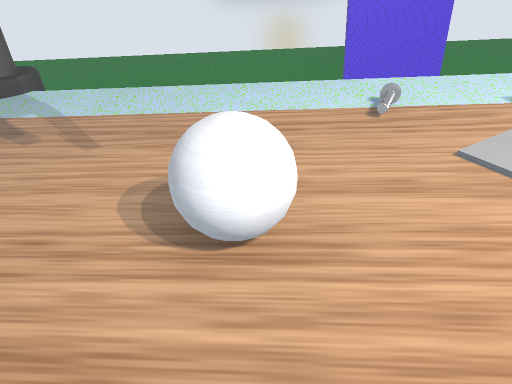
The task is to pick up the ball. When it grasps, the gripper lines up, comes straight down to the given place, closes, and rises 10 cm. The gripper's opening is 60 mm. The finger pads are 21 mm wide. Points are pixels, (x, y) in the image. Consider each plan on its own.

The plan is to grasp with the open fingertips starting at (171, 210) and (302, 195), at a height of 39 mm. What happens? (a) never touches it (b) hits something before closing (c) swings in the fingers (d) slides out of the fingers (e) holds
d

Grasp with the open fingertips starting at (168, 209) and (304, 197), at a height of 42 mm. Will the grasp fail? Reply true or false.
true
